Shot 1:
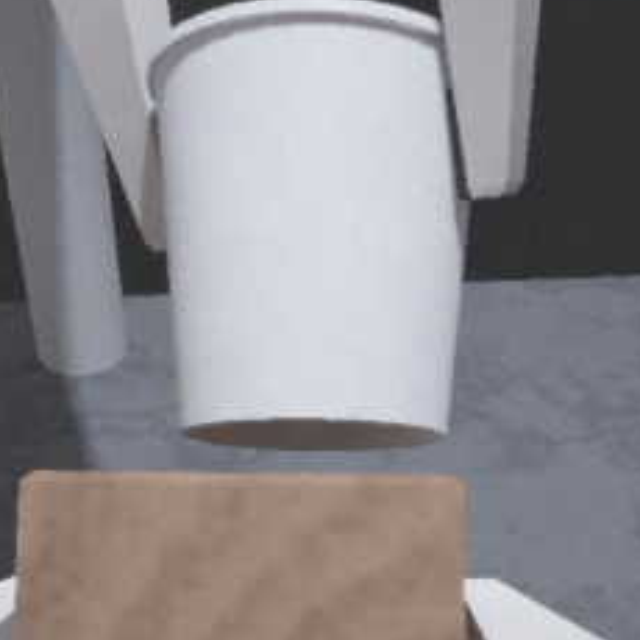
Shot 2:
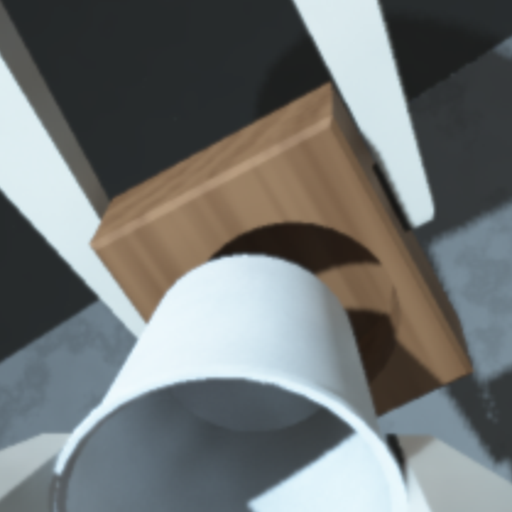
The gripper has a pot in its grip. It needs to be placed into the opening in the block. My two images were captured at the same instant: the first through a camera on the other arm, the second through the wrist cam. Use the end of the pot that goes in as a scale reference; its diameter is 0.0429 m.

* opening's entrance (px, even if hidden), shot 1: (260, 492)
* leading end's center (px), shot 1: (313, 436)
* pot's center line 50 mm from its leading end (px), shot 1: (317, 138)
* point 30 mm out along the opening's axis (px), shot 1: (263, 312)
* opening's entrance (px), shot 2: (295, 320)
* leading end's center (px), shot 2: (252, 348)
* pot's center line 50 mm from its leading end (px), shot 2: (235, 489)
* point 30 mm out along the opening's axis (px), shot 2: (291, 390)
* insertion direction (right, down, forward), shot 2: [-0.06, -0.46, 0.89]
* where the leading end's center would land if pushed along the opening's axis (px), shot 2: (255, 328)
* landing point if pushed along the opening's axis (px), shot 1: (312, 491)

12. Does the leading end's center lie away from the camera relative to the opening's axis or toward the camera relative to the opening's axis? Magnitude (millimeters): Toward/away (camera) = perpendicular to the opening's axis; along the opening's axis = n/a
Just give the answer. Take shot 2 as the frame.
away, 2.8 mm

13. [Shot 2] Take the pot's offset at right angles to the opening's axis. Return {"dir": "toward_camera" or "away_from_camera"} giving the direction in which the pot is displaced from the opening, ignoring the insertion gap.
{"dir": "away_from_camera"}

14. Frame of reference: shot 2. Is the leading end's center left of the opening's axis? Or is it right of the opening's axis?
left

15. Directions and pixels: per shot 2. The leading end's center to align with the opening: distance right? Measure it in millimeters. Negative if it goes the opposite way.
8.5

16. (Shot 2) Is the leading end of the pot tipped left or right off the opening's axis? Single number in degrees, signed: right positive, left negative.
0.0
